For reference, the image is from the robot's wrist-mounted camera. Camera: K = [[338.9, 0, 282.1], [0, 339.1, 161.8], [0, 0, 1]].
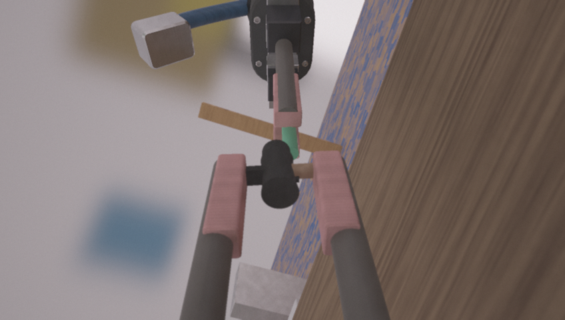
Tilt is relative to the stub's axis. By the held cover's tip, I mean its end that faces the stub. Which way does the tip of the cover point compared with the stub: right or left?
Left
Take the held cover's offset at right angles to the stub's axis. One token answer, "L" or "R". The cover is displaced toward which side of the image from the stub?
L
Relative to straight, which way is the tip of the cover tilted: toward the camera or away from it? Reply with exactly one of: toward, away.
away
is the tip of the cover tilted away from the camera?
yes
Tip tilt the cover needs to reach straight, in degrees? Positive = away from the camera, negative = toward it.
-7°
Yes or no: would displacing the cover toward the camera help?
No
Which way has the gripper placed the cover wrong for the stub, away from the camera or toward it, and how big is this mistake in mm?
Toward the camera, 9.6 mm.
